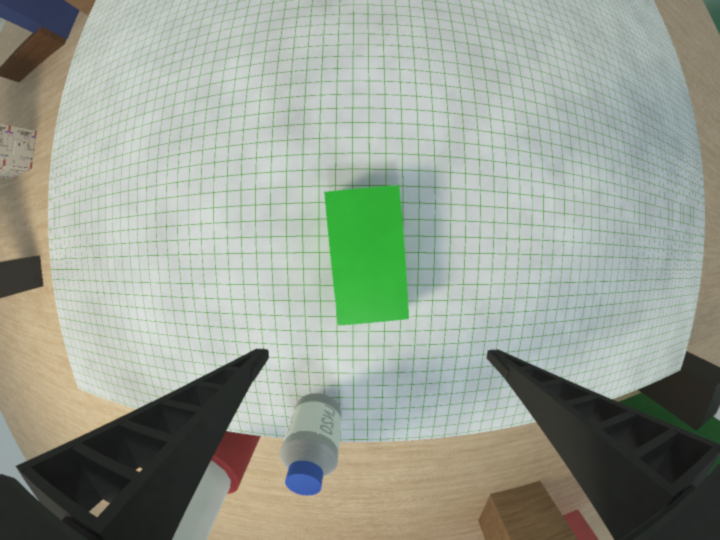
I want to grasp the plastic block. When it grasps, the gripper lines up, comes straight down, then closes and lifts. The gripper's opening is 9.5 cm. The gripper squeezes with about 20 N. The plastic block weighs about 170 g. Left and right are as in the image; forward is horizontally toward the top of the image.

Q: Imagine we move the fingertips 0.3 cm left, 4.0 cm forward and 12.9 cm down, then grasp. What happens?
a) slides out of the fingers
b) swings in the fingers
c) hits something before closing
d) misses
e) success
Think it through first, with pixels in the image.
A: Open fingertips: [309, 242] and [423, 244]
Their height above the table: 0.8 cm
Way in: clear.
The fingers overlap it by 2.4 cm from their tips.
Width at the pads: 5.5 cm
Once gripped, the pads press on it about 5° from head-on.
Weight: about 170 g
Center of mass: [367, 254], 0.9 cm horizontally from the middle of where it's gripped
The pads can hold that.
Answer: e
